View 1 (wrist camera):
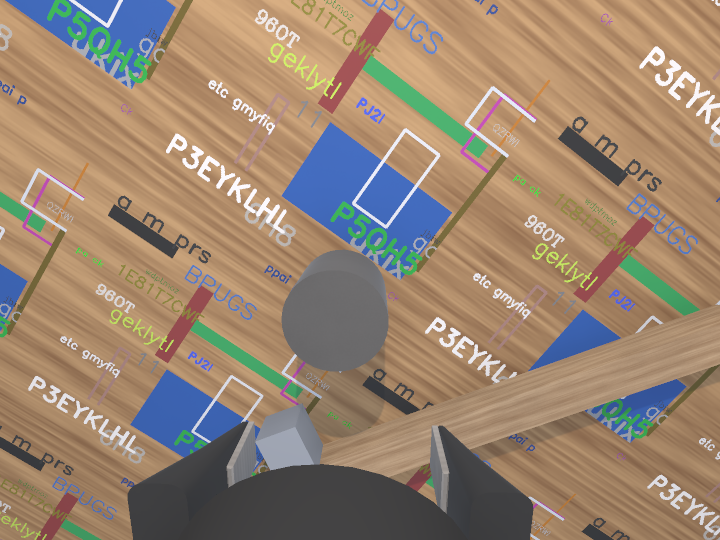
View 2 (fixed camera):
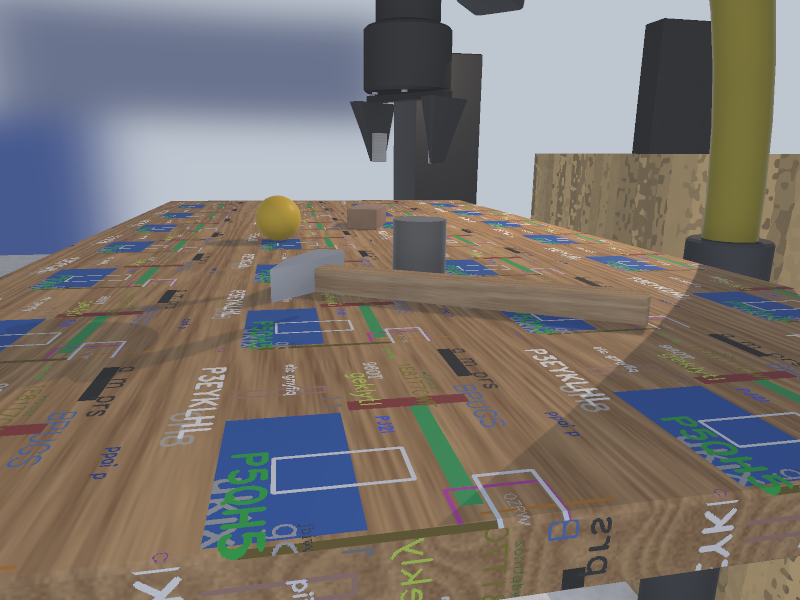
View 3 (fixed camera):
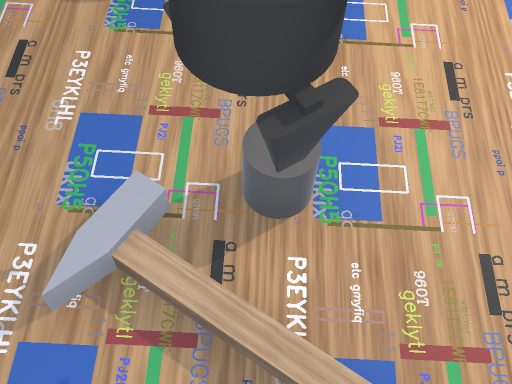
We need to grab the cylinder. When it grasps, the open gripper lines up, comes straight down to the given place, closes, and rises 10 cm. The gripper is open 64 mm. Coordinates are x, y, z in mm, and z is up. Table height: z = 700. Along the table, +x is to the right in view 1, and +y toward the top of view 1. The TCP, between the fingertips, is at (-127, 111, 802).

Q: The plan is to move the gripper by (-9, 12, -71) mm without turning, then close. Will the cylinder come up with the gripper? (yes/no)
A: yes

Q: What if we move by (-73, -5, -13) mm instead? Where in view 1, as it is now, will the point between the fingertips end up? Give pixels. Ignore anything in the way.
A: (163, 430)

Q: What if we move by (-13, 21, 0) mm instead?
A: (306, 391)

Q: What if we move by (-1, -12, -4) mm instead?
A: (342, 464)

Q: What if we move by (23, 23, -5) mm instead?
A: (404, 379)
